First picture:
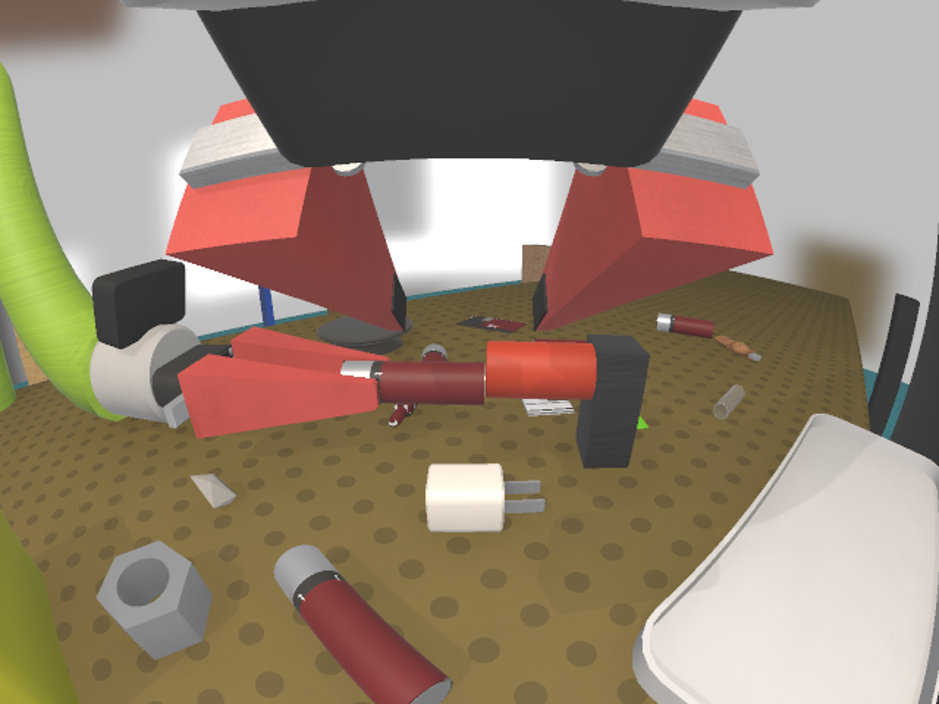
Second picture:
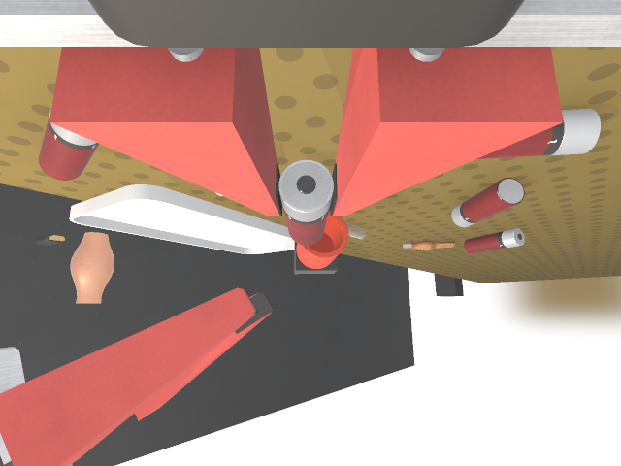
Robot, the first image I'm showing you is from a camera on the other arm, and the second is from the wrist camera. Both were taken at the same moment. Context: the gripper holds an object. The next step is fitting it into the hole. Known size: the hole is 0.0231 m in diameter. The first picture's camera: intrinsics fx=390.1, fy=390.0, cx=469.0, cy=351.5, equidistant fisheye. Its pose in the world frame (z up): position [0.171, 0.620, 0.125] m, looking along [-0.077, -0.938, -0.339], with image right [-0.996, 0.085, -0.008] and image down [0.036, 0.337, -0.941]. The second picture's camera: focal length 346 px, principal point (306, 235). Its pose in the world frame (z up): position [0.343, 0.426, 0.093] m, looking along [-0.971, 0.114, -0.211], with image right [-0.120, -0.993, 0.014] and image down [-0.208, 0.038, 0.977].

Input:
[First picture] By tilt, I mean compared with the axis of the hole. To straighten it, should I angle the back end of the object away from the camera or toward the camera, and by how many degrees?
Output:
Away from the camera, 3 degrees
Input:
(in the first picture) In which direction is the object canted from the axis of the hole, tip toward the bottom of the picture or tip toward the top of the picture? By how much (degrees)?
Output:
up, 1°
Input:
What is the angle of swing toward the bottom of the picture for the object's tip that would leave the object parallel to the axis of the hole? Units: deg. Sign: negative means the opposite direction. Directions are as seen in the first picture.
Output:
1
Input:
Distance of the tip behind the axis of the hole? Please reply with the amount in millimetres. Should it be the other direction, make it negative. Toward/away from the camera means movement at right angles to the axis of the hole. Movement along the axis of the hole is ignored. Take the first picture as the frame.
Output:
-8.1
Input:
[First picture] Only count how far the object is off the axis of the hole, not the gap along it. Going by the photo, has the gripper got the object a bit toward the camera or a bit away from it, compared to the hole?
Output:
A bit toward the camera, 8.1 mm.
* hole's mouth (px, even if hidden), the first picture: (487, 369)
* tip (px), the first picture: (484, 383)
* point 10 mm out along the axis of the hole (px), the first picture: (467, 368)
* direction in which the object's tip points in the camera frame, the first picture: [1.00, 0.01, -0.03]
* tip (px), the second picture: (306, 227)
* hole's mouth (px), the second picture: (324, 233)
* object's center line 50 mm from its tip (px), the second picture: (306, 201)
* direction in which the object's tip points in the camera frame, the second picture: [0.00, 0.21, 0.98]
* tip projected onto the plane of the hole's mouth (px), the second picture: (306, 227)
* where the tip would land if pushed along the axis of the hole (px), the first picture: (486, 383)
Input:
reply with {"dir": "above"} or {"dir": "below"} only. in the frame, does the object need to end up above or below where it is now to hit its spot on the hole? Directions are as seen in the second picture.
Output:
{"dir": "below"}
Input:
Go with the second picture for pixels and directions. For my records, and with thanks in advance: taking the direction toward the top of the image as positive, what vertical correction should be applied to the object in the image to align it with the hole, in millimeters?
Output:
-3.2 mm
